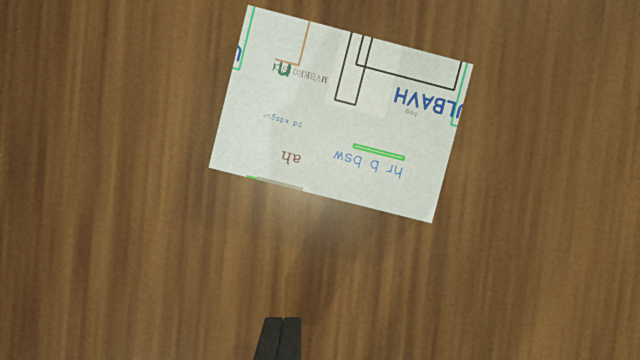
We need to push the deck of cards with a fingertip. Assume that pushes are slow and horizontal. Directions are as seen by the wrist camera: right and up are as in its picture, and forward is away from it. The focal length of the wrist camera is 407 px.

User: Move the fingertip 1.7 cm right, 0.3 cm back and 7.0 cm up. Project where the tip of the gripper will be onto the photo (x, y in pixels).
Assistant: (325, 164)

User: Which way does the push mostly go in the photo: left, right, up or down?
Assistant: up

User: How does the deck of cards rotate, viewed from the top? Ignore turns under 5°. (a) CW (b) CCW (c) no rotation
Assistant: c
